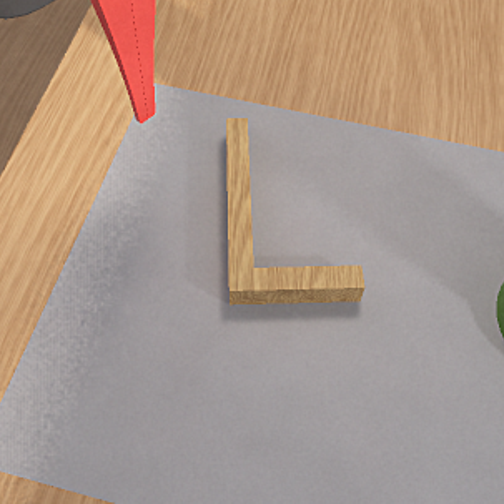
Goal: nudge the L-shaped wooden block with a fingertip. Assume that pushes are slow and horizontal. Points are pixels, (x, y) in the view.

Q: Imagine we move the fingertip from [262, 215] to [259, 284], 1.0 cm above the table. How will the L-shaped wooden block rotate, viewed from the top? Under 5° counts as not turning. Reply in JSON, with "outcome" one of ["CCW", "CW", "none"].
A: {"outcome": "none"}
